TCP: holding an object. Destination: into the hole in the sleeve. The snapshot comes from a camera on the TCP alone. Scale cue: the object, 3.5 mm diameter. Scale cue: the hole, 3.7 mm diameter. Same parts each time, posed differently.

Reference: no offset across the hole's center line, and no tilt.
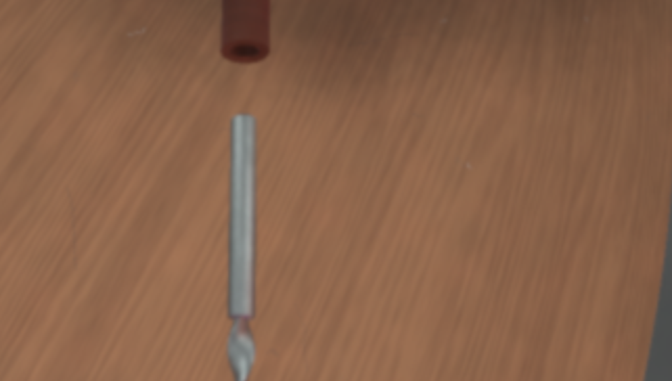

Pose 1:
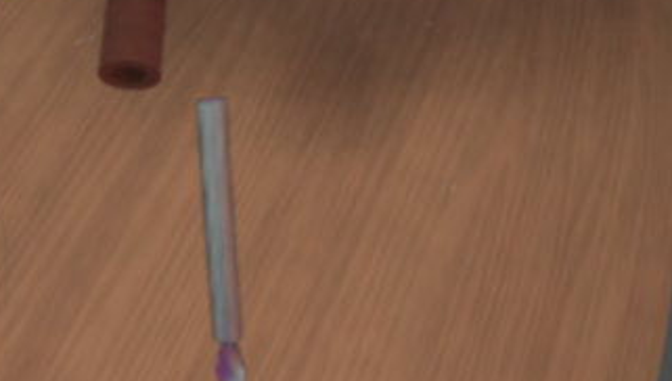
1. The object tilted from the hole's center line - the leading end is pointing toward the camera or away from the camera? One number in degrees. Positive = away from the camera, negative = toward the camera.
-23

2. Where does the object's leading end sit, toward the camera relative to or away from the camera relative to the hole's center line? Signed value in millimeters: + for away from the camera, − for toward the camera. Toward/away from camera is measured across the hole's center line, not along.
1

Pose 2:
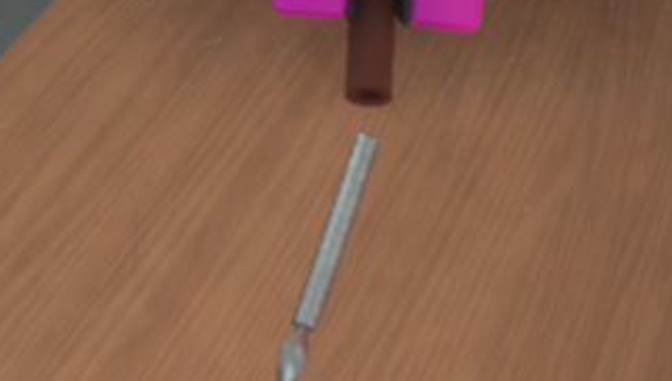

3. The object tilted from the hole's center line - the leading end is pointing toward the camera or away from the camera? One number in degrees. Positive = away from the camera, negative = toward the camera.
2

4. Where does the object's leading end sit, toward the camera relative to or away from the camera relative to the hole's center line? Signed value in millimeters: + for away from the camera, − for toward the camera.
-2

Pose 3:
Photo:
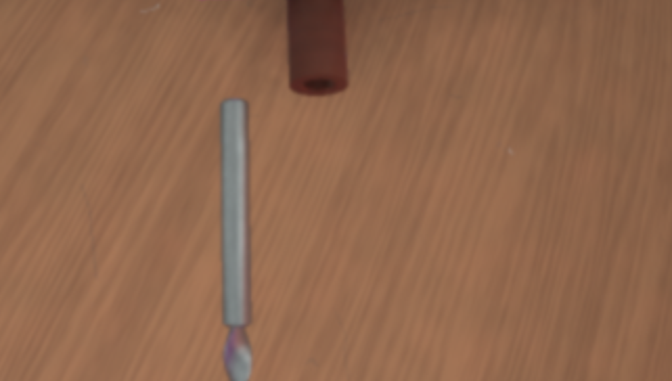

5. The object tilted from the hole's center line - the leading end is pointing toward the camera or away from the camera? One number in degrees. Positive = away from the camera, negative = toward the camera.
-7

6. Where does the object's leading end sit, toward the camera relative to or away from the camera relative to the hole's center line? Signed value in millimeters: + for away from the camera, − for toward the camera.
4

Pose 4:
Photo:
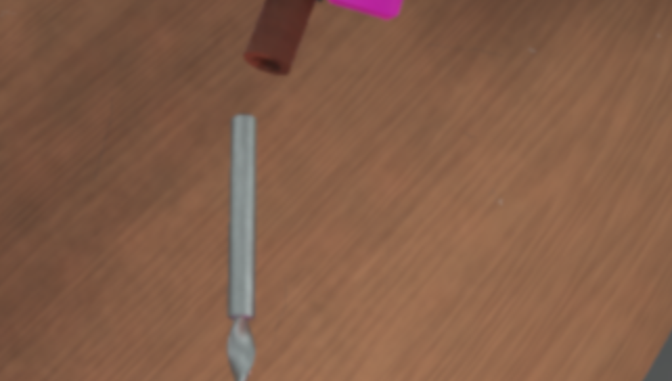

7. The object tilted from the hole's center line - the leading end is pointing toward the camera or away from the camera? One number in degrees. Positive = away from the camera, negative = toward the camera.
10

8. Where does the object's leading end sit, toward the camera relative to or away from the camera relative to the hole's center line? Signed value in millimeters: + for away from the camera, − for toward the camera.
-2

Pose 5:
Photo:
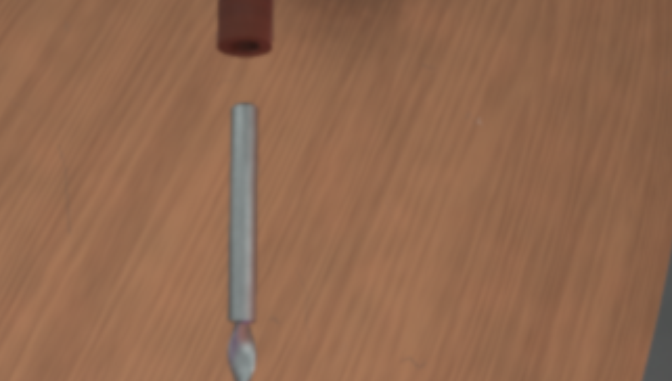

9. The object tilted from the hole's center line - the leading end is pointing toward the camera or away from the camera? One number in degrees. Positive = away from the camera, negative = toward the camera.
0

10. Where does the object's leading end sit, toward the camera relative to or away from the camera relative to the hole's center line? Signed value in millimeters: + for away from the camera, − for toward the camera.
3

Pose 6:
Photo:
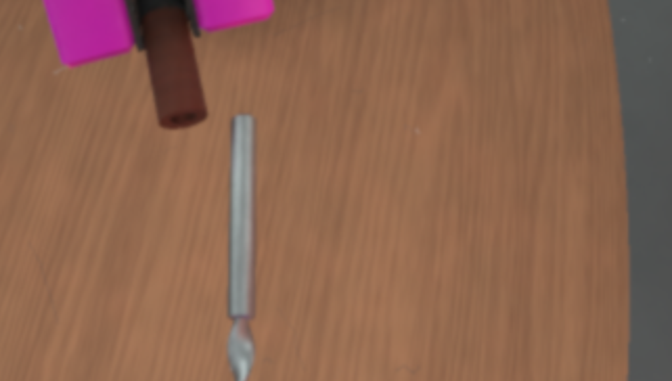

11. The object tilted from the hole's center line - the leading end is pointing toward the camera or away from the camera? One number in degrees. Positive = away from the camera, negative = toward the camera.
4

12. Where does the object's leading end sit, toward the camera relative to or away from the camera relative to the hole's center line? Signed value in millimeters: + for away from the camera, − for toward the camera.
-1

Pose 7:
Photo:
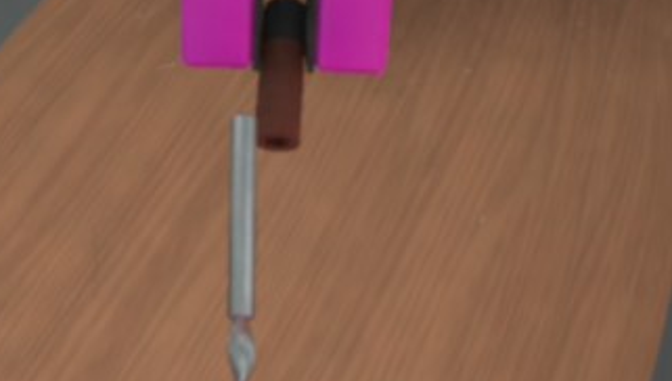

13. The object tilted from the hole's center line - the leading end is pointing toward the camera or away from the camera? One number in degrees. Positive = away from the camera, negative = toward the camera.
0

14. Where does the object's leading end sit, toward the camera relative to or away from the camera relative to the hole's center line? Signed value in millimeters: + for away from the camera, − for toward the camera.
-9
